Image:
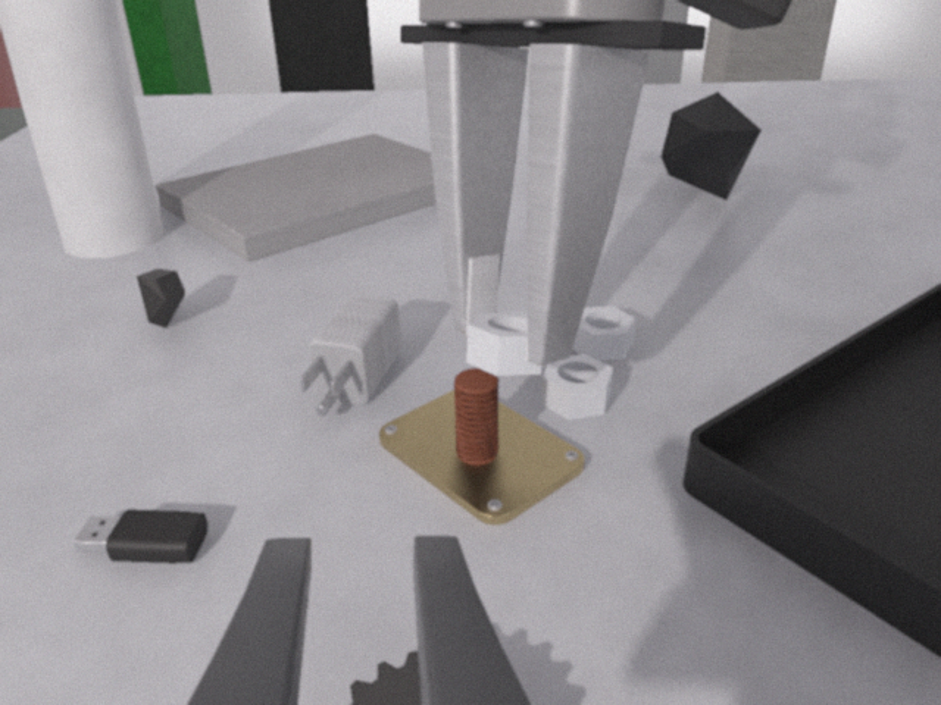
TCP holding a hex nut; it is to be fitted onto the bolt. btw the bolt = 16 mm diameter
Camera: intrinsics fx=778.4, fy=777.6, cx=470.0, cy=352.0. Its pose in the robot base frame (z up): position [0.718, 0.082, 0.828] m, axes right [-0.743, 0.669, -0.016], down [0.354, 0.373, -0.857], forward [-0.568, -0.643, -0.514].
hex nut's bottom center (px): (509, 361)
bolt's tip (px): (476, 379)
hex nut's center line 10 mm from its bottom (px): (510, 333)
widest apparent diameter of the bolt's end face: 42 px
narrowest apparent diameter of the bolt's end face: 23 px
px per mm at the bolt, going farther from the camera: 1.6
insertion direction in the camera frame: [0.02, 0.86, 0.51]
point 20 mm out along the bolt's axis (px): (475, 328)
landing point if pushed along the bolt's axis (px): (508, 377)

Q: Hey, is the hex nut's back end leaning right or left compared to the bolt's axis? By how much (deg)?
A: 3° right

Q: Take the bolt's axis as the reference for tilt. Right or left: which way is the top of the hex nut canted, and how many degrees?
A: Right, 3 degrees

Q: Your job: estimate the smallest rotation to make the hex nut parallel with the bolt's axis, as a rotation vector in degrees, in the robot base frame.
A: [-6, 10, 0]

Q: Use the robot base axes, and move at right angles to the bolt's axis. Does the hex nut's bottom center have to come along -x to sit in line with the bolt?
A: no

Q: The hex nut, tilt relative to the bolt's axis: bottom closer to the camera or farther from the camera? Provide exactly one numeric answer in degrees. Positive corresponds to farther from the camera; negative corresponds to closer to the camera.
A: -11

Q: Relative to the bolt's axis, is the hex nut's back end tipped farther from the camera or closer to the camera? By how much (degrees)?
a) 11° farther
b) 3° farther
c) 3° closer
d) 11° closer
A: a

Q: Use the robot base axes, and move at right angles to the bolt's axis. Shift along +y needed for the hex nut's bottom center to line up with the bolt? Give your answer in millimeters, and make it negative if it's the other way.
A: -7.0

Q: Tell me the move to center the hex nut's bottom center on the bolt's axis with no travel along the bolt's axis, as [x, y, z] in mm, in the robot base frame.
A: [8.9, -7.0, 0.0]
